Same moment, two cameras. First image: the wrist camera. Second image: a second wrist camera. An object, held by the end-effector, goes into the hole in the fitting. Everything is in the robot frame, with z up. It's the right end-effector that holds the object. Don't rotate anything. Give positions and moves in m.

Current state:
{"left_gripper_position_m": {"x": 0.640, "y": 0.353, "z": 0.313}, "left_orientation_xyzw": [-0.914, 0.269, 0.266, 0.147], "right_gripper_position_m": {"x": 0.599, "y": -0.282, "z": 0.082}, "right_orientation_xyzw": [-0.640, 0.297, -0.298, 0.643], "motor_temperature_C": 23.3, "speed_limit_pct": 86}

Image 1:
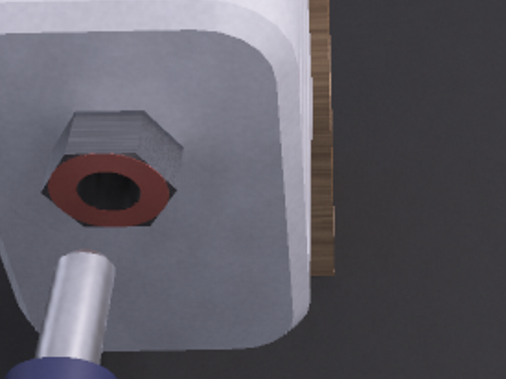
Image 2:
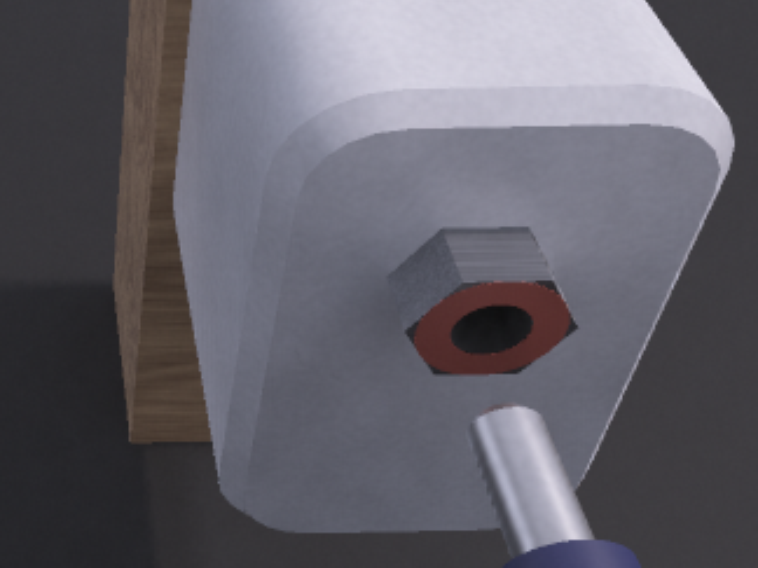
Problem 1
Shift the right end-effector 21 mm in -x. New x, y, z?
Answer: {"x": 0.578, "y": -0.282, "z": 0.082}
